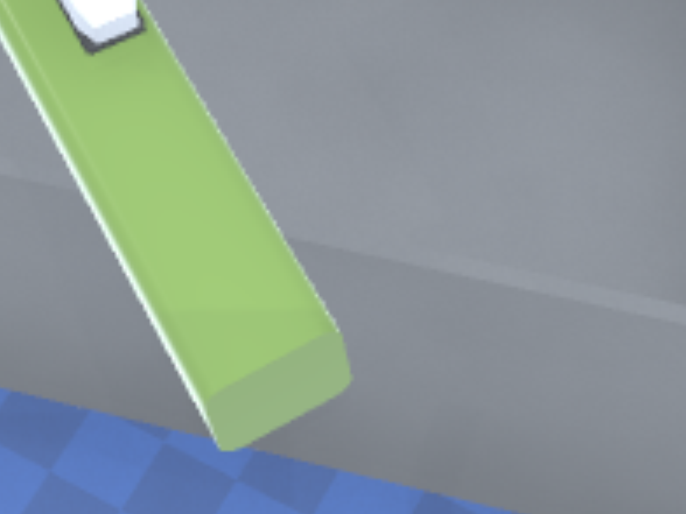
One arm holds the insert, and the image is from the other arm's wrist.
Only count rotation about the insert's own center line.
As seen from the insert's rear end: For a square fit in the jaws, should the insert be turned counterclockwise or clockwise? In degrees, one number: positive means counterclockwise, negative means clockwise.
7
